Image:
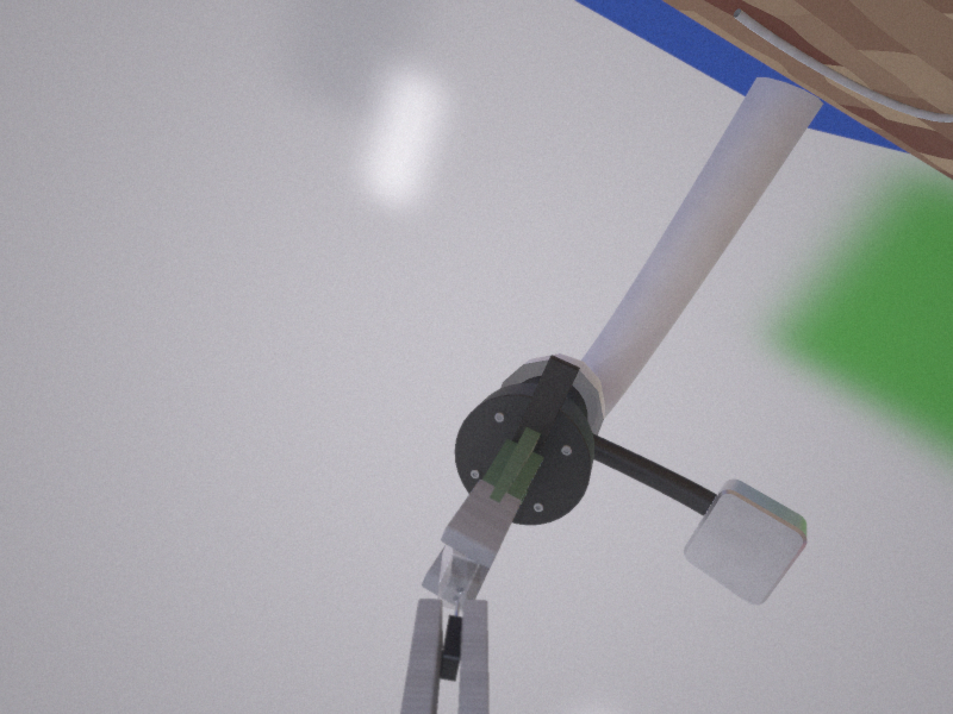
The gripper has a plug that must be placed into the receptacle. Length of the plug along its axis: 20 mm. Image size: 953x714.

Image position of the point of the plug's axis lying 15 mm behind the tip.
(451, 650)
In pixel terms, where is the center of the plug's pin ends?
(457, 606)
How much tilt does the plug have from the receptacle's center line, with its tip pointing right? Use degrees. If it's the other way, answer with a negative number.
3
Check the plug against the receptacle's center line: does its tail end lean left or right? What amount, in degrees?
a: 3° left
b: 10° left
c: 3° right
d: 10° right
a
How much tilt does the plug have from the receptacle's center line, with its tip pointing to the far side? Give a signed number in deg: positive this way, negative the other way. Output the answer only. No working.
1
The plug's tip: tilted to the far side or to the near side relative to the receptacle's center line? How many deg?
1° to the far side
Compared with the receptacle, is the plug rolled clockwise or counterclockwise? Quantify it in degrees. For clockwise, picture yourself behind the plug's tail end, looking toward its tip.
11° counterclockwise
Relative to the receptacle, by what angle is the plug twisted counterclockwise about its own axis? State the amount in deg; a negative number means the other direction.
11
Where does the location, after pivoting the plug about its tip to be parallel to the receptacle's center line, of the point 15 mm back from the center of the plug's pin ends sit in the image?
(454, 651)
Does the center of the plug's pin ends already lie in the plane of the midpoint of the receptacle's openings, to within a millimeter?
No
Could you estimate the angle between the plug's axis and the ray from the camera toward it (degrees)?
45
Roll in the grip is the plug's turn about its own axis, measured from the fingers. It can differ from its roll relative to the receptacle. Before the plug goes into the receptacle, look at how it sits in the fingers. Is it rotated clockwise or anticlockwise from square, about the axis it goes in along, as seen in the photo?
It's rotated clockwise from square.
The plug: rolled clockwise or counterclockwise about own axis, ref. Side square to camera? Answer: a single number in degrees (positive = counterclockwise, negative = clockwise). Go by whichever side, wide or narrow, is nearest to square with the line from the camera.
-3
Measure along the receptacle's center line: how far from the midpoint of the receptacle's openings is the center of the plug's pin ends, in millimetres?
4.3 mm
